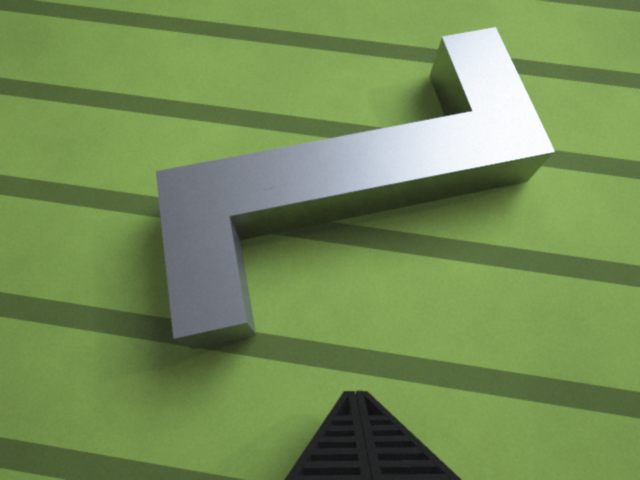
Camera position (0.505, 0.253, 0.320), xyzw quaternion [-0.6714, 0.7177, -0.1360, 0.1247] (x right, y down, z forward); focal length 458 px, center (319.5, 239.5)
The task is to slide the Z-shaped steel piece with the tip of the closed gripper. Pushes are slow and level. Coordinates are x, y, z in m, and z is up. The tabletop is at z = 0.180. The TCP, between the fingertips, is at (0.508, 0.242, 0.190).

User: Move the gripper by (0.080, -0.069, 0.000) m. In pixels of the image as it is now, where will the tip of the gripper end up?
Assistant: (536, 133)

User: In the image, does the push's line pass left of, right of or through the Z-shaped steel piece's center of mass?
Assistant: Right of it

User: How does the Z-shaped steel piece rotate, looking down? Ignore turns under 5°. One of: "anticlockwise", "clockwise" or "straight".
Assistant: anticlockwise
